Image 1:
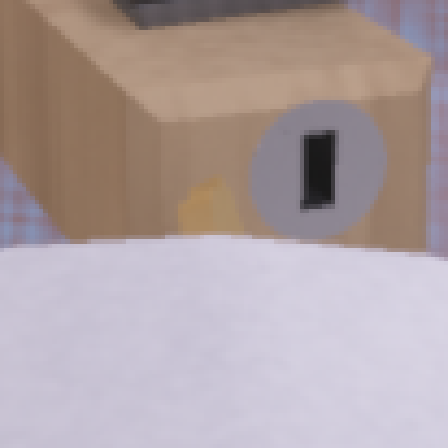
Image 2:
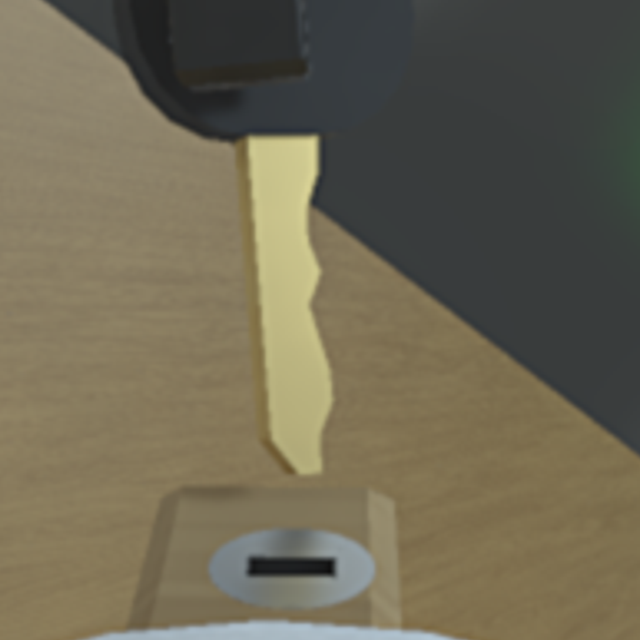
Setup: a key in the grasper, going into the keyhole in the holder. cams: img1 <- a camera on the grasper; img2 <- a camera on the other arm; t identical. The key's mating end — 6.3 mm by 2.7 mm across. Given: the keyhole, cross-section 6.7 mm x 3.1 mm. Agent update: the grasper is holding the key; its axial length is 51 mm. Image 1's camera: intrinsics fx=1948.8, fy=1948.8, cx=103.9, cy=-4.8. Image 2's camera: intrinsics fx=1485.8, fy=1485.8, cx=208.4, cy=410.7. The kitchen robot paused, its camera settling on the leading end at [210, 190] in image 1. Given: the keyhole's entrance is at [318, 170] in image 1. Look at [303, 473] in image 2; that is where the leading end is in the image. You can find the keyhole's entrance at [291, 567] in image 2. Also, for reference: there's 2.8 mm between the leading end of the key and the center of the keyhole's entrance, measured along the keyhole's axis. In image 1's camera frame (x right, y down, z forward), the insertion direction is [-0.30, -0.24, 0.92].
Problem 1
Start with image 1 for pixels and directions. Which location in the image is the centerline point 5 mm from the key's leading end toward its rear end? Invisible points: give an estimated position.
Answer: [210, 219]
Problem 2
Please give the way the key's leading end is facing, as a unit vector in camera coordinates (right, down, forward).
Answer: [0.06, -0.34, 0.94]
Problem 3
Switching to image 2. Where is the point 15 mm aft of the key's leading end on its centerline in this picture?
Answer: [288, 285]
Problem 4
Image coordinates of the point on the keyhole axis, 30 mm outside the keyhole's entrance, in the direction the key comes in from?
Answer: [288, 169]
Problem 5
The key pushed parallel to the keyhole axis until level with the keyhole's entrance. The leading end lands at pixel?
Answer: [303, 504]
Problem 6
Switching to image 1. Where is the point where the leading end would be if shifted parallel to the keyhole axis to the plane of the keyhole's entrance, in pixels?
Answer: [198, 179]
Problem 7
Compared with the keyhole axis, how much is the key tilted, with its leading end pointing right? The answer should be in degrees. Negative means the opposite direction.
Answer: 21
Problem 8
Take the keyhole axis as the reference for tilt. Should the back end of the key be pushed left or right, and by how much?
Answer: Right, 21°
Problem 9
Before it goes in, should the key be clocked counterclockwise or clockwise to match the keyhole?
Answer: clockwise
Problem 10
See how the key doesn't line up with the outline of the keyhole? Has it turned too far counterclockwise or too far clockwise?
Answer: counterclockwise
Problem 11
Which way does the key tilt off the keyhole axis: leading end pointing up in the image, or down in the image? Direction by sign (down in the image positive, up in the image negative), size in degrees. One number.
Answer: -5
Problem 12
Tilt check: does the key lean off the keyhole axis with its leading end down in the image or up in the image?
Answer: up
